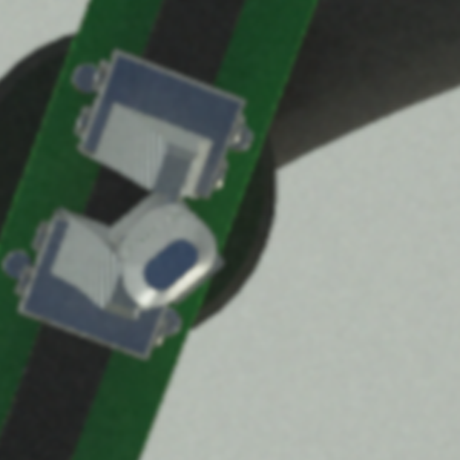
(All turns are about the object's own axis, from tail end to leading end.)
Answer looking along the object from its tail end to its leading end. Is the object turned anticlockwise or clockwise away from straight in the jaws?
anticlockwise
